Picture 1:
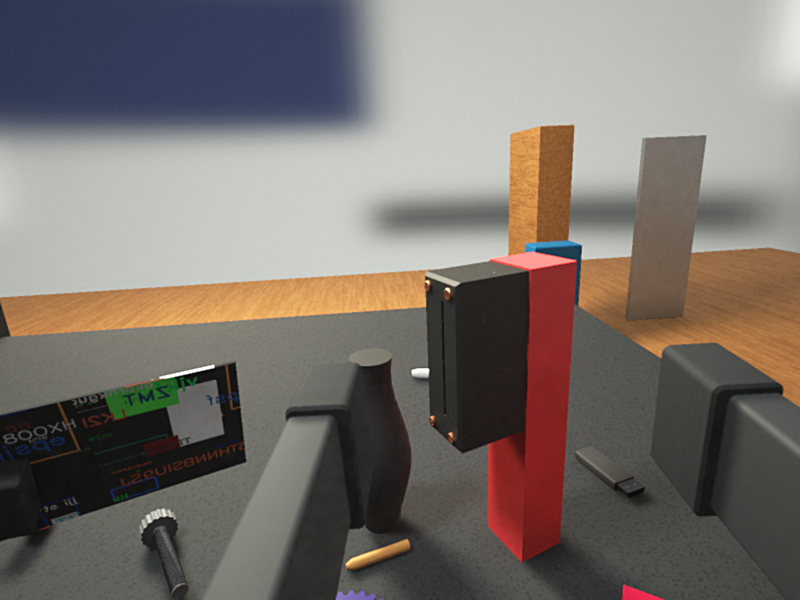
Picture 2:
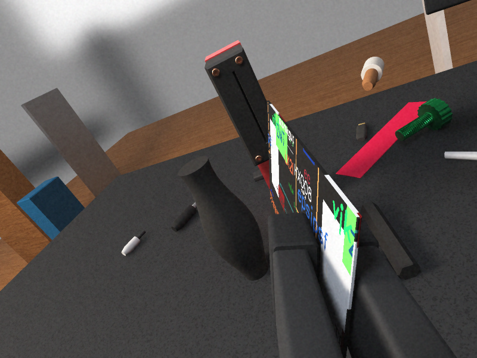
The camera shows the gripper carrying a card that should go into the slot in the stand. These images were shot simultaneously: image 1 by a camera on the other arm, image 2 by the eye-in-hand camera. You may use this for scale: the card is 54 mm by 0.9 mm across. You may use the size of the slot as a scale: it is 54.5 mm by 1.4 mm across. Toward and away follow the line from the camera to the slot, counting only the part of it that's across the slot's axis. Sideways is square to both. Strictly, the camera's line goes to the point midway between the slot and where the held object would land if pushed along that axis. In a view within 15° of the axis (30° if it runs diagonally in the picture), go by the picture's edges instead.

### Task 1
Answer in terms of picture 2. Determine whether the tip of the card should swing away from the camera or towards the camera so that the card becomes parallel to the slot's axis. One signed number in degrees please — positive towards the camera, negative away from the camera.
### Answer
0
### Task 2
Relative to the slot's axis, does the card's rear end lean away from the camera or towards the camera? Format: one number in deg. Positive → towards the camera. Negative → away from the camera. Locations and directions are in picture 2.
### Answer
0
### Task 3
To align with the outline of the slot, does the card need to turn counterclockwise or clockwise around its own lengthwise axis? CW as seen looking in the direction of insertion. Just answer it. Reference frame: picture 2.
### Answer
counterclockwise
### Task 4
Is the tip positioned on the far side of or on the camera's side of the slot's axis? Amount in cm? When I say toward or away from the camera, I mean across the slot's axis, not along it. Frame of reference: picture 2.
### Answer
far side, 0.13 cm
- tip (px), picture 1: [241, 416]
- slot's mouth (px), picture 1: [443, 360]
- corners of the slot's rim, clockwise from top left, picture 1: [441, 303], [442, 303], [445, 414], [443, 412]
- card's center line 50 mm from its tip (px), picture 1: [75, 462]
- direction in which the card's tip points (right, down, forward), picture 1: [0.87, -0.17, 0.45]
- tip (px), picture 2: [269, 161]
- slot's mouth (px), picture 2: [251, 109]
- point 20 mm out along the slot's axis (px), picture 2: [254, 117]
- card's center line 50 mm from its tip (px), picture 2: [299, 227]
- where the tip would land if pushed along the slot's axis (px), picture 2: [251, 111]
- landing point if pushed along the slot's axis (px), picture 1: [443, 362]
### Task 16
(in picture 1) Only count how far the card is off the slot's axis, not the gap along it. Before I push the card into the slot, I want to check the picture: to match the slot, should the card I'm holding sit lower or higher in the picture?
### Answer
higher
